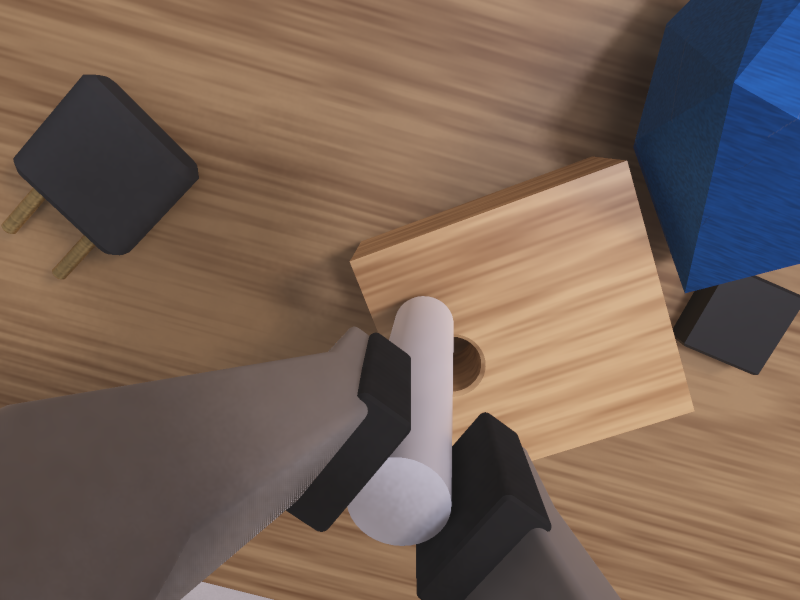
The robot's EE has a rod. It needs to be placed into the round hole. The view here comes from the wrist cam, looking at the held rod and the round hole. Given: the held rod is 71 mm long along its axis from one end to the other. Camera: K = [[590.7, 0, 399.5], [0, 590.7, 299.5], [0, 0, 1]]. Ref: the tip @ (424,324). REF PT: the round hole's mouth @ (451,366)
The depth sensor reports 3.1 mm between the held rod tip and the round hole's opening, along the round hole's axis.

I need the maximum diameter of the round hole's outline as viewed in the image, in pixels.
59 px
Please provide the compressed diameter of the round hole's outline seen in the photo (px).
55 px
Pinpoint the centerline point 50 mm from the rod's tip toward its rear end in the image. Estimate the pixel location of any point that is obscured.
(409,425)
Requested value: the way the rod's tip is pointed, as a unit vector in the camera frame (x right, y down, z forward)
[0.09, -0.32, 0.94]
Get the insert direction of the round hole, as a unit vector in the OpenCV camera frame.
[0.04, -0.27, 0.96]
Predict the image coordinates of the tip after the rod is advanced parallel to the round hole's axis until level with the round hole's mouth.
(424,320)
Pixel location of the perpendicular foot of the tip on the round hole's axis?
(452,370)
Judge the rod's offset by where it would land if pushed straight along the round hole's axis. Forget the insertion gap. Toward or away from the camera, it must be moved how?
Away from the camera
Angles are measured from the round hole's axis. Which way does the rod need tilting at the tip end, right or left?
Left
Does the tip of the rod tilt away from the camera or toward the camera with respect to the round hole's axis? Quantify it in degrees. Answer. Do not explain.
Toward, 3°
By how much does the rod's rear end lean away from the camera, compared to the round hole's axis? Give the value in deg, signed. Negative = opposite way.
3
